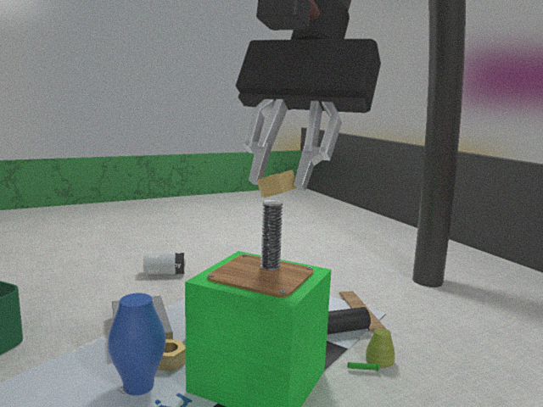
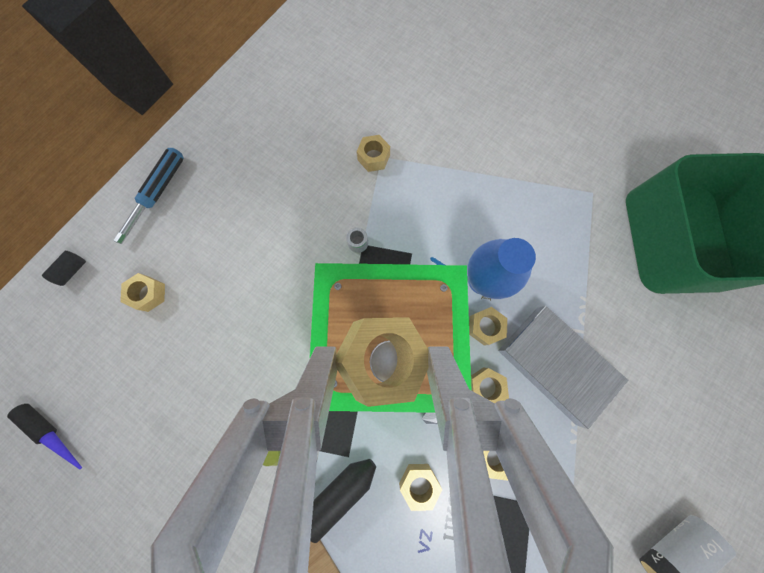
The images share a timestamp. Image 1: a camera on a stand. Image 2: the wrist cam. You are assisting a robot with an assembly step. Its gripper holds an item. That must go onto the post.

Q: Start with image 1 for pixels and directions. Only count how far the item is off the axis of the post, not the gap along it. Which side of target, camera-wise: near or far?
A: Near.

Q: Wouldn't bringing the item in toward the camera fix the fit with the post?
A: No

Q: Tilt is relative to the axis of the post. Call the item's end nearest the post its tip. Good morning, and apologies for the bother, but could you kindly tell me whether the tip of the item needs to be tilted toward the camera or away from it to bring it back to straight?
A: Away

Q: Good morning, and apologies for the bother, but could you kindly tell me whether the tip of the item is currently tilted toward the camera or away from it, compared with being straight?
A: Toward

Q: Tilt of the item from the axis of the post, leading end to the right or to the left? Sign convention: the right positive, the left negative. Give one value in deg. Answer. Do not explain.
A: 18

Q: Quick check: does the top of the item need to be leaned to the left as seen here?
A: No.
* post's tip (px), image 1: (272, 202)
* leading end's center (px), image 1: (279, 192)
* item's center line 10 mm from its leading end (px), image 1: (276, 182)
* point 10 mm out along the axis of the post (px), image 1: (273, 191)
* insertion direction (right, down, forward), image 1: [-0.04, 0.97, 0.23]
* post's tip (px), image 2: (390, 361)
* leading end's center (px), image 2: (375, 359)
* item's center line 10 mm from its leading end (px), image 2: (383, 359)
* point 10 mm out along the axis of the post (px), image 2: (391, 362)
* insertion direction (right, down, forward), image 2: [0.00, 0.20, 0.98]
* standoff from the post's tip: 10.2 mm
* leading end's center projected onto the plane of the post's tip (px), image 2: (375, 358)
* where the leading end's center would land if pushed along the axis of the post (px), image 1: (278, 203)

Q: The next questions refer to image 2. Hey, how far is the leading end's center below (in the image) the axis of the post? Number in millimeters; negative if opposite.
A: -1.4

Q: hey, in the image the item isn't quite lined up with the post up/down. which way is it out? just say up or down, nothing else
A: up
